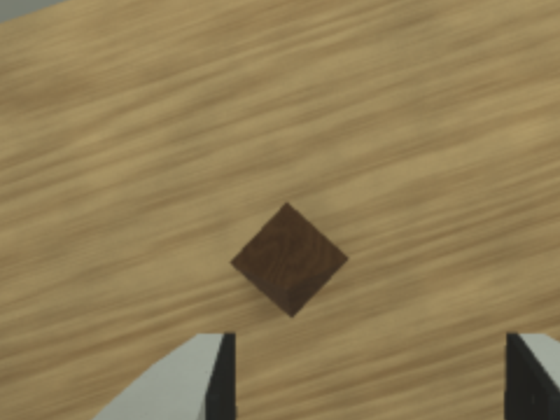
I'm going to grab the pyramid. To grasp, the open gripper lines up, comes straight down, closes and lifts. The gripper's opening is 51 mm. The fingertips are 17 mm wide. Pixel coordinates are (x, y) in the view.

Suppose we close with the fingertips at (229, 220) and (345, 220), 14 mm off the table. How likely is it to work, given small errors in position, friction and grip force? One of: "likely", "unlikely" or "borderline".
unlikely
